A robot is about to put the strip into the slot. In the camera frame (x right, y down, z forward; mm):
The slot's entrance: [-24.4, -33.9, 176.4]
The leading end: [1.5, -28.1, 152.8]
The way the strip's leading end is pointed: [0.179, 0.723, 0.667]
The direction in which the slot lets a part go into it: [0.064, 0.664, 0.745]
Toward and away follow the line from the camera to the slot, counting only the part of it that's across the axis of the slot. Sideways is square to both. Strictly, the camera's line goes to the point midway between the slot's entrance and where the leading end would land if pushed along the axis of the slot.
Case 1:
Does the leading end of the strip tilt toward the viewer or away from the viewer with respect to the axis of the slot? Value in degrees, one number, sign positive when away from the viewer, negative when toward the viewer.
-6
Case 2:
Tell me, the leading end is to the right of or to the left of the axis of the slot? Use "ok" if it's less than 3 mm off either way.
right
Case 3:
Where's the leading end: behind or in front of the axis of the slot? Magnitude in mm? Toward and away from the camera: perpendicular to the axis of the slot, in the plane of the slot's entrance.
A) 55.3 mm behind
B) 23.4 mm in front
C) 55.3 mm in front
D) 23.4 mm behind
B
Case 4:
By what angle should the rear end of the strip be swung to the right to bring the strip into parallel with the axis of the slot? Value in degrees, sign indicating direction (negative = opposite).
+6
